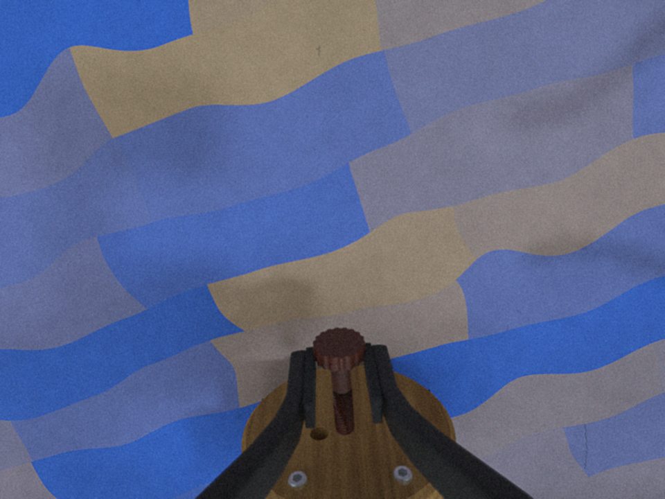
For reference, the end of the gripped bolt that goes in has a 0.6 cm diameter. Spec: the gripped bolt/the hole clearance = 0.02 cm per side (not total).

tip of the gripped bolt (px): (344, 428)
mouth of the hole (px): (319, 433)
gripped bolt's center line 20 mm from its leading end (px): (341, 375)
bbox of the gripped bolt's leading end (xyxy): [335, 420, 354, 435]
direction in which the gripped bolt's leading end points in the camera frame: [0.07, 0.93, 0.37]
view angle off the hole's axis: 49 degrees
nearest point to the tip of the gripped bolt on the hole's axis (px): (318, 415)
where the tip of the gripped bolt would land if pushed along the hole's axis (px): (346, 446)
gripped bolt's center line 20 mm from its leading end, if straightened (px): (341, 371)
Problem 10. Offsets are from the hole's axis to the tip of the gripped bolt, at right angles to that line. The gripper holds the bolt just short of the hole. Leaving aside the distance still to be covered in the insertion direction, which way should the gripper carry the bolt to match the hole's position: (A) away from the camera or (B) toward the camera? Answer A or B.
A
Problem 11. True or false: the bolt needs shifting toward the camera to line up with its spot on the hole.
False
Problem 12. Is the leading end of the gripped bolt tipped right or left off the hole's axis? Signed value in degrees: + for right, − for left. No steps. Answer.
1
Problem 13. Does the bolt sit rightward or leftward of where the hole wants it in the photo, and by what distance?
Rightward, 8 mm
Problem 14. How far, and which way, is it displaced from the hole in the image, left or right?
8 mm right
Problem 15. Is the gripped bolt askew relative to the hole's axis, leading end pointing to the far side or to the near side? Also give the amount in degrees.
far side, 5 degrees
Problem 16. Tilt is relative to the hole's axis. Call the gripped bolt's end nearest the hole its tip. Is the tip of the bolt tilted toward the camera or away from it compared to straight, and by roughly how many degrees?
Away from the camera, 5°
